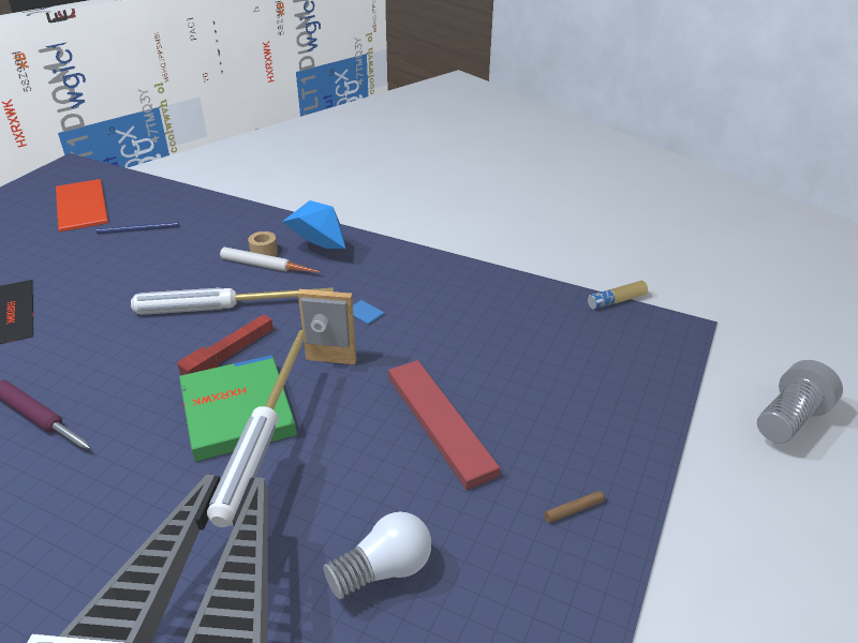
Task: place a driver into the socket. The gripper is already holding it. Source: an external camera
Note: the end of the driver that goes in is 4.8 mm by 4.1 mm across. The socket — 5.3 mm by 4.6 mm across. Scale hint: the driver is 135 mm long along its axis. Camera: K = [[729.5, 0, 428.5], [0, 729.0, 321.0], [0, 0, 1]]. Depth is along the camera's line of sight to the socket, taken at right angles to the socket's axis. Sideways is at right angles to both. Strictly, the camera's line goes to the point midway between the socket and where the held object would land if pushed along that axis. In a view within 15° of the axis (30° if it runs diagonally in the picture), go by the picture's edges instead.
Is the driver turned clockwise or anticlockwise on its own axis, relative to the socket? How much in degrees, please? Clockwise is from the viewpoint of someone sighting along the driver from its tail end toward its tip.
Can't tell exactly from this view: somewhere between 16° clockwise and 26° anticlockwise. A closer look or another angle would help.

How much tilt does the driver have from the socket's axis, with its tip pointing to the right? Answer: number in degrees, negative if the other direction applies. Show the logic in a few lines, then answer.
Tip at (302, 332)
50 mm back along its center line: (277, 390)
If it were straight, that would be at (277, 390)
The difference has a component of 0.4 px to the left
At about 1.91 px/mm, that's 0.4 / 1.91 = 0.2 mm
Its tail end leans asin(0.2 / 50) = 0° that way
=> 0

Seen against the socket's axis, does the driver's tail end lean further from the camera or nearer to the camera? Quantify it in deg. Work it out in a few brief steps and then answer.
If it were straight, the driver would be seen about 42° from end-on
It's seen about 42° from end-on
Its tail end leans 42 - 42 = 0°
=> 0°

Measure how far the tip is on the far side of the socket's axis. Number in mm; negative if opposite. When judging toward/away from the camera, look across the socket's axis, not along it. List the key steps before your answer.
Tip at (302, 332), socket at (317, 326)
Gap along the axis ≈ 6.0 mm
Pushed straight in, it lands at (305, 326)
Its miss has a component of 4.1 px further from the camera
Scale that way ≈ 1.28 px/mm
Offset = 4.1 / 1.28 = 3.2 mm
=> 3.2

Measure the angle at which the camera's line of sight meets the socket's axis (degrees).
41°

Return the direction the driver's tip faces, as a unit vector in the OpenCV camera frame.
[0.13, -0.60, 0.79]

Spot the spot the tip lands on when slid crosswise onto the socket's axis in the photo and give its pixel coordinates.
(315, 333)
